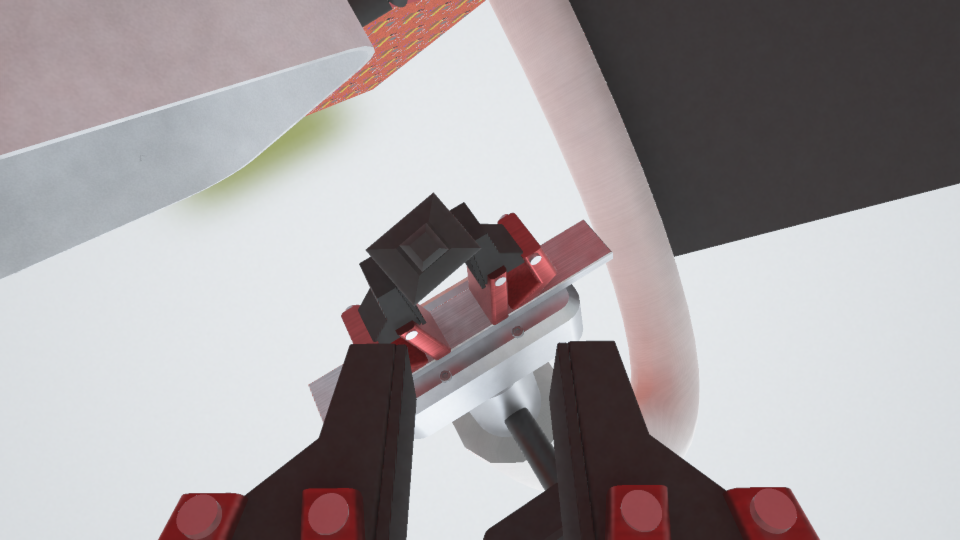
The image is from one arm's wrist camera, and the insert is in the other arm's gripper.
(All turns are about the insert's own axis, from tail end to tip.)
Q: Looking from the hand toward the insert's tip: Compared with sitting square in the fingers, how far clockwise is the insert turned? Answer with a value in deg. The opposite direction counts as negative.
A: 10
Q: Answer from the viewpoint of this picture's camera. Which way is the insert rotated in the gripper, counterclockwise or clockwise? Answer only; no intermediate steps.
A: Counterclockwise
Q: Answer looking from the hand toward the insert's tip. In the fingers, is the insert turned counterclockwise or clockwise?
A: Clockwise
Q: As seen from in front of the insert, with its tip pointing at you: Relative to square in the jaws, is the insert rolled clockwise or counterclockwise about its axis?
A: Counterclockwise
